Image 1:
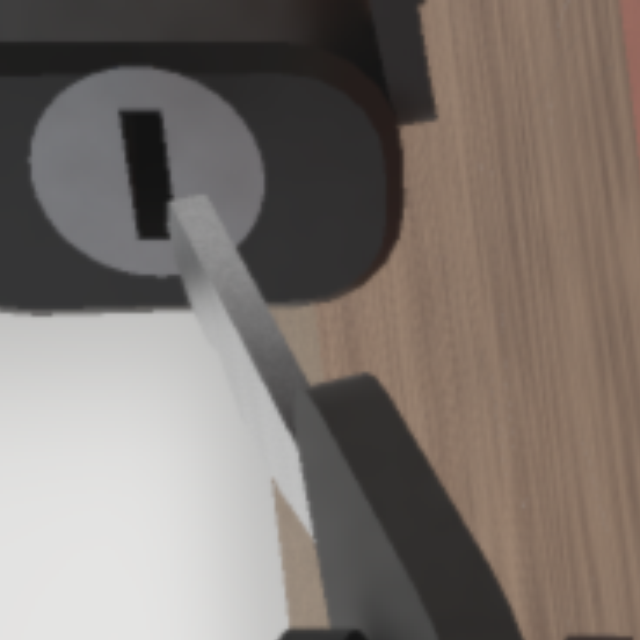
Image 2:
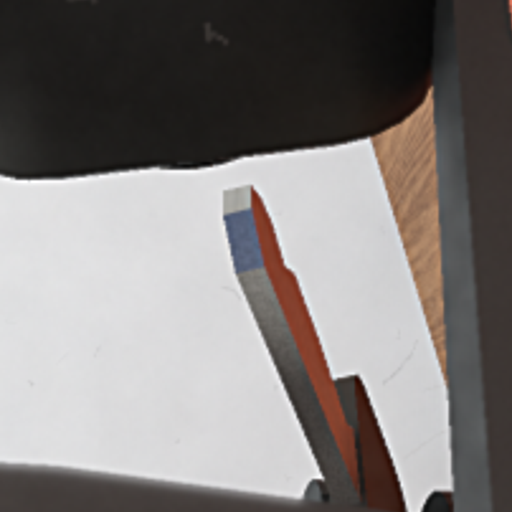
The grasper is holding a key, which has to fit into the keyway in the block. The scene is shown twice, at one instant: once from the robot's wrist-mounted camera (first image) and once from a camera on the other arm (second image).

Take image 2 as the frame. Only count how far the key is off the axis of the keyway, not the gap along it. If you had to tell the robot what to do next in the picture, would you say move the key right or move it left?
I'd say move it left.
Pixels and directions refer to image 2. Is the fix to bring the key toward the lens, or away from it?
Away from the lens, 1.0 mm.
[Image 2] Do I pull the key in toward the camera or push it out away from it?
Push it out away from the camera, 1.0 mm.
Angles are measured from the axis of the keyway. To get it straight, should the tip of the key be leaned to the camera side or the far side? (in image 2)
Lean it 3° to the camera side.
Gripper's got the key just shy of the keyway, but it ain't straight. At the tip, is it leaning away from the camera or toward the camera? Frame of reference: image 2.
Away
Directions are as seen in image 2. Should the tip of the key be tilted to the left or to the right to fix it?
The tip should be tilted to the right.
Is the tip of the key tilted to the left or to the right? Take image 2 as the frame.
The tip is tilted to the left.
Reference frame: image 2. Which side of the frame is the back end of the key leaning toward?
Right
